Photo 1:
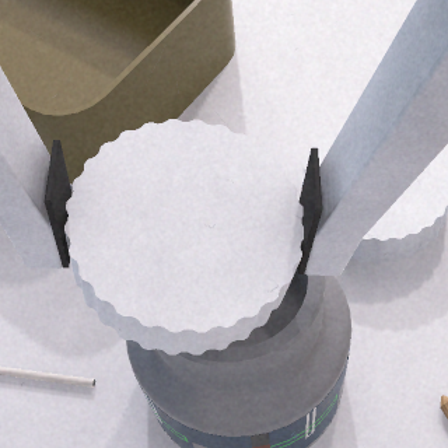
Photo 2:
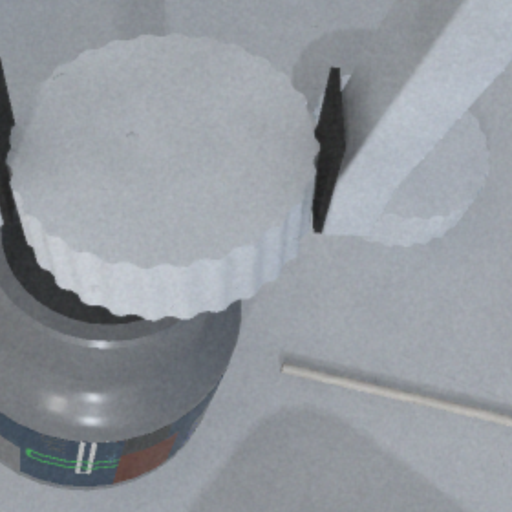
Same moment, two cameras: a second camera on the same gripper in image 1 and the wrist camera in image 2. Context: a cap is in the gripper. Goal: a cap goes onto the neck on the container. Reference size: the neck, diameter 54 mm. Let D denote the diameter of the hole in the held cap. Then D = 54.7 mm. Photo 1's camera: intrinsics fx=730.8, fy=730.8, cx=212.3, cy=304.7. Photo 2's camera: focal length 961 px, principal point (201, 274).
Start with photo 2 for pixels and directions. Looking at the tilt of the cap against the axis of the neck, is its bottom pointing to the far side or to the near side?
Near side
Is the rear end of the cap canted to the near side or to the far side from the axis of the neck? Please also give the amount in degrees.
4 degrees to the far side
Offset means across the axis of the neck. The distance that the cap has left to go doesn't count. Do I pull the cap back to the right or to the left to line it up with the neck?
left
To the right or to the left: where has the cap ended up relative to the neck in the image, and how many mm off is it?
To the right, 11.2 mm
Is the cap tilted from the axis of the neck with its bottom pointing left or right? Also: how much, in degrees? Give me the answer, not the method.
11 degrees right
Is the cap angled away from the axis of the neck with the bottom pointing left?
No
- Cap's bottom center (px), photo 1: (183, 249)
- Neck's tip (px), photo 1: (229, 278)
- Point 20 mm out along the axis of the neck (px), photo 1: (224, 240)
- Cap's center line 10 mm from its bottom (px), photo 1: (185, 232)
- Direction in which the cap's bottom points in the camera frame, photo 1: [-0.09, 0.37, 0.92]
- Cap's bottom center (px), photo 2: (167, 196)
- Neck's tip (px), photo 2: (105, 232)
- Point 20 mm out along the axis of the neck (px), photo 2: (113, 180)
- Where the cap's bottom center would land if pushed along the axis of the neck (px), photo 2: (157, 237)
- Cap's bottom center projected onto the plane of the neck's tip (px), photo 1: (190, 279)
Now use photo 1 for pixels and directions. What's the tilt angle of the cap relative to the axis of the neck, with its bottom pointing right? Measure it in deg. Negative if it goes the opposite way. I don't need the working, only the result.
-9
